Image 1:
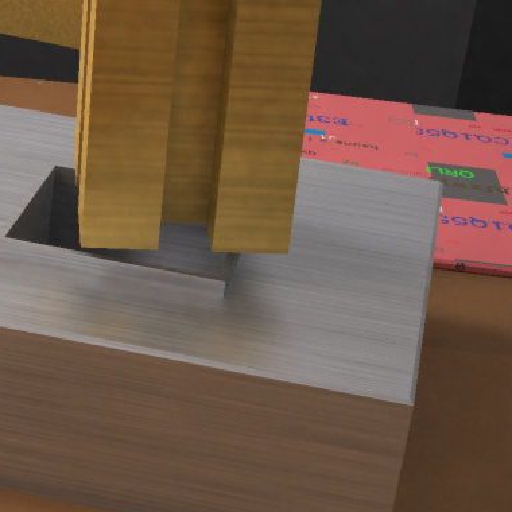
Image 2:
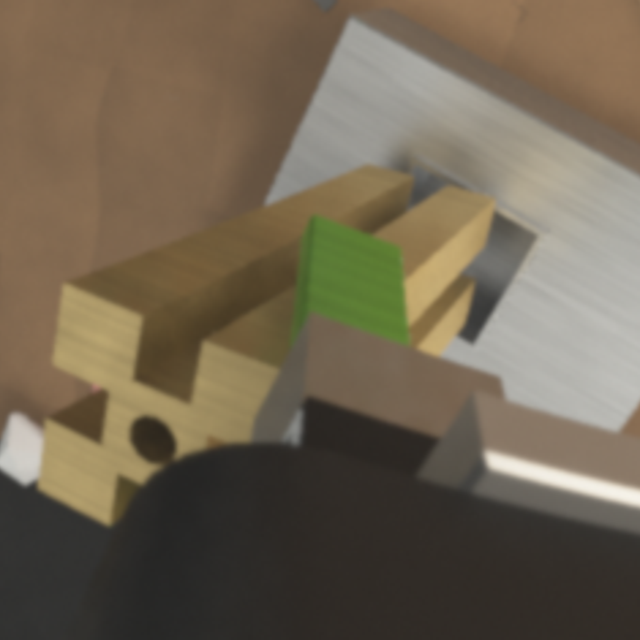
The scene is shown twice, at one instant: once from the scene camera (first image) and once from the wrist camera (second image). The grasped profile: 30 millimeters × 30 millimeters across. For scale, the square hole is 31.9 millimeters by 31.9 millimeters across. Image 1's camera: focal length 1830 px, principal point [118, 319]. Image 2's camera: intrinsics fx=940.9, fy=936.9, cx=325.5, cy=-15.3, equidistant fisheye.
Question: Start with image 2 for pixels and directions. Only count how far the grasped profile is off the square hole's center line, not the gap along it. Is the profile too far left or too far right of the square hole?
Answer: left
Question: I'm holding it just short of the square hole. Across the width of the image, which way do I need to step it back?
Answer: To the right.
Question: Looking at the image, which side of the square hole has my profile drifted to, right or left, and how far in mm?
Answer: Left, 5.5 mm
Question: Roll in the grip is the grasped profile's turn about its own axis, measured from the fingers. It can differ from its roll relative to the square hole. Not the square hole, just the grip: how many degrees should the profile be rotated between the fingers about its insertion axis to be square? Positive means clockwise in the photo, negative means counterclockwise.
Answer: 15.2°
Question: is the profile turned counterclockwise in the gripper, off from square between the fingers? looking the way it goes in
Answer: yes
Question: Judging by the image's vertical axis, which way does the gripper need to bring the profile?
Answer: Down
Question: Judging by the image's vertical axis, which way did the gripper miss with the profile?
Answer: Up
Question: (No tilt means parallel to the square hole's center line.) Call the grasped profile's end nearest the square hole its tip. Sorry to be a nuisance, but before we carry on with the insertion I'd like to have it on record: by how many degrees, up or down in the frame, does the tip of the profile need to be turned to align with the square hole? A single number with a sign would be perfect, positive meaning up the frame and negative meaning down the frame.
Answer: +5.1°
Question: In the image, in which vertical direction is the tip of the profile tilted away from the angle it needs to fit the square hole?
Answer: Down
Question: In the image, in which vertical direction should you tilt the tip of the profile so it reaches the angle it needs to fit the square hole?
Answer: Up
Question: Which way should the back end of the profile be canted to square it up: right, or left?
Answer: It should be canted left.
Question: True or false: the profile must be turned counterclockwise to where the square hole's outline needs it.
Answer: False
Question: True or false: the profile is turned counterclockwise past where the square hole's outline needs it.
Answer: True
